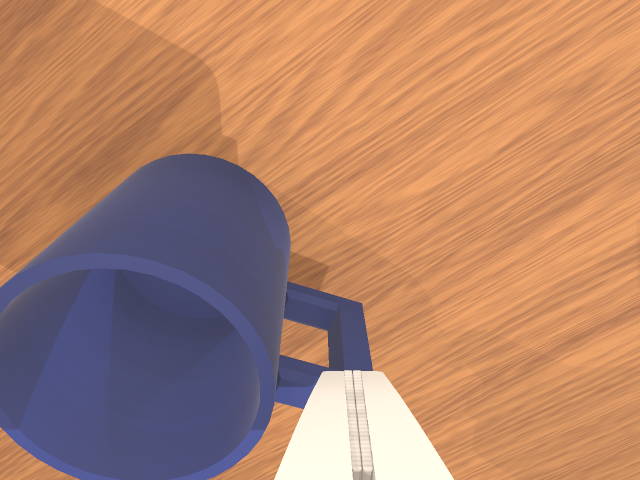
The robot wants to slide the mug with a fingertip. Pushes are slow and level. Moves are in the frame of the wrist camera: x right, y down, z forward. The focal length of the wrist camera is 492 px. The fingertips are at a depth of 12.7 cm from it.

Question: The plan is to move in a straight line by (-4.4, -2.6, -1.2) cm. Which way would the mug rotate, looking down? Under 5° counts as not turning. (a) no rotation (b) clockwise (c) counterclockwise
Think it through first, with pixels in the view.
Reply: The push goes from (351, 376) to (166, 280).
In the view, it goes mostly left.
The center of mass is at (195, 294). Projected to the push's height, it's at (165, 365).
The push's line passes above the center of mass.
Pushing left, above the center of mass, turns it counterclockwise.
Answer: c

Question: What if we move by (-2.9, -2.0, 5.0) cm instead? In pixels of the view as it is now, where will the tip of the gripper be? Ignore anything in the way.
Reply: (262, 281)

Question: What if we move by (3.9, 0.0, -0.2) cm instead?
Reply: (505, 379)

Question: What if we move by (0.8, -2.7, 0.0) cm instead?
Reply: (383, 271)

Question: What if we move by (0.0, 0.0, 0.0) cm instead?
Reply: (351, 378)
